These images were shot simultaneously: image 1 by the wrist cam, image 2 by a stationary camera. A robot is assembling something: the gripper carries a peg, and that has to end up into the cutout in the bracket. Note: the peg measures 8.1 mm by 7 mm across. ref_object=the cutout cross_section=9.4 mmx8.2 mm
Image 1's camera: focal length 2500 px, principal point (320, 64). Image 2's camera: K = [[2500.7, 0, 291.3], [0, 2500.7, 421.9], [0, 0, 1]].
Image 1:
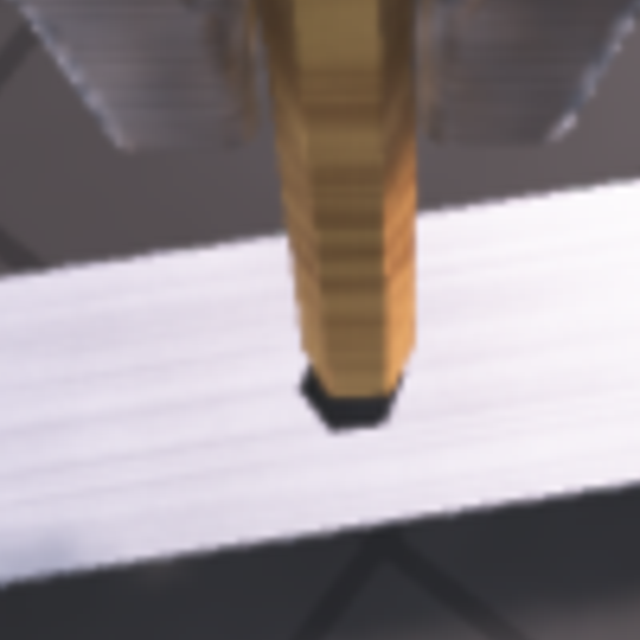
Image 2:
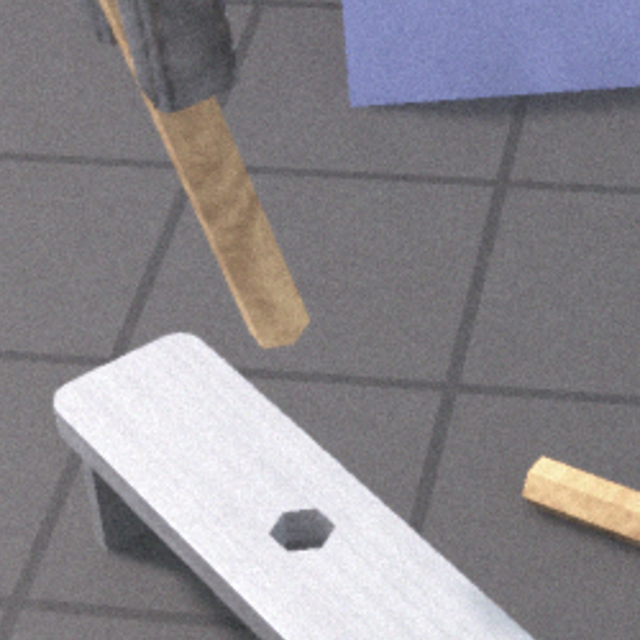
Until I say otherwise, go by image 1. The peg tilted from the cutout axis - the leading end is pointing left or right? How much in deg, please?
Right, 2.1°

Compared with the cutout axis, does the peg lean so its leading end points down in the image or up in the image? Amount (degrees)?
Down, 14.3°

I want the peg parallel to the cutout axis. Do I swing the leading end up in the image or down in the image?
Up

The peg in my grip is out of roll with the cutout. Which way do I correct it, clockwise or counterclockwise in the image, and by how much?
Counterclockwise, by 7.8°.

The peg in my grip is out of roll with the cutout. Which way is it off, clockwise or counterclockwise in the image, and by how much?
Clockwise, by 7.8°.

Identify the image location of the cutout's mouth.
(351, 381)

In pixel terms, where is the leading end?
(358, 348)

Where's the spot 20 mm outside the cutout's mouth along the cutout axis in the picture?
(356, 364)

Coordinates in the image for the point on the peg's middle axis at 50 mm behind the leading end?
(340, 42)

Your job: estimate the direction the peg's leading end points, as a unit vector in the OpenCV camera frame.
[0.03, 0.43, 0.90]

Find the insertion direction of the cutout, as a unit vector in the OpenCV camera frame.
[0.00, 0.19, 0.98]

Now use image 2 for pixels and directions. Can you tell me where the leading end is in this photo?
(280, 327)

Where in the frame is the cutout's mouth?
(302, 529)

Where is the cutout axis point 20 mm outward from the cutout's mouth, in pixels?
(290, 420)

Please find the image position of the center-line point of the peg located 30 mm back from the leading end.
(208, 163)

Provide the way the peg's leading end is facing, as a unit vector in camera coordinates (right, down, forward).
[0.29, 0.63, 0.72]

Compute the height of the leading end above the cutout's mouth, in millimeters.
35.9 mm

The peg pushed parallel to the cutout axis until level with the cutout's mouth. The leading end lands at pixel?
(302, 530)

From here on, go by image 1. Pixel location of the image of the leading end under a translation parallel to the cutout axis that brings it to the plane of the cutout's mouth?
(350, 382)
